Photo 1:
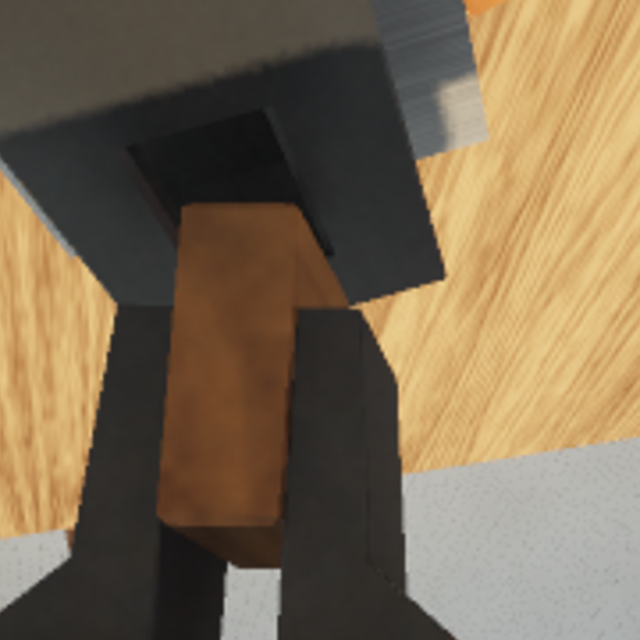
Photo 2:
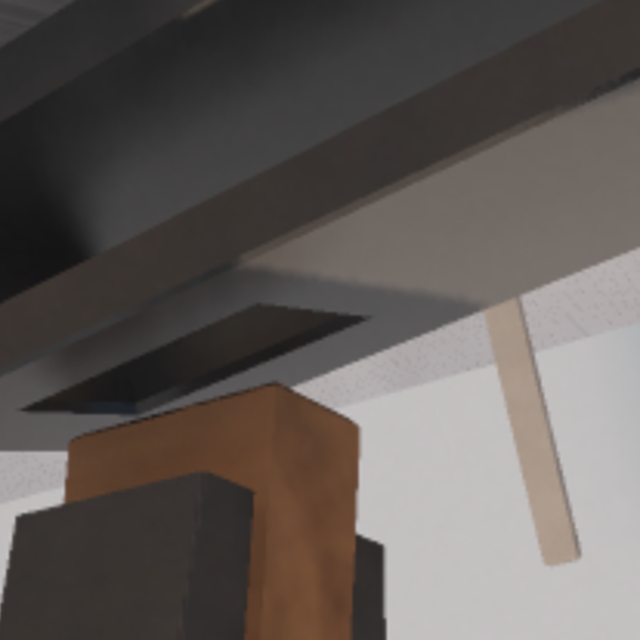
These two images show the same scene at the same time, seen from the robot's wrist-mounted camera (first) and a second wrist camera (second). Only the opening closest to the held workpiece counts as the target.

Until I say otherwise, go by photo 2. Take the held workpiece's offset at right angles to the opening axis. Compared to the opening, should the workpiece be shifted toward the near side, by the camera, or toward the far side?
Toward the near side, 2.5 mm.
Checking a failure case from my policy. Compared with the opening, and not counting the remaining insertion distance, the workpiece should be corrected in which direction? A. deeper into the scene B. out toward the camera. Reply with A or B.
B
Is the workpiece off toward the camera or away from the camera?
away from the camera
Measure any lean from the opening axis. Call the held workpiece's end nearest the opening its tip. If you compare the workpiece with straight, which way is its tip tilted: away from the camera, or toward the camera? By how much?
Away from the camera, 10 degrees
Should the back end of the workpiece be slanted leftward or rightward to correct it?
It should be slanted rightward.
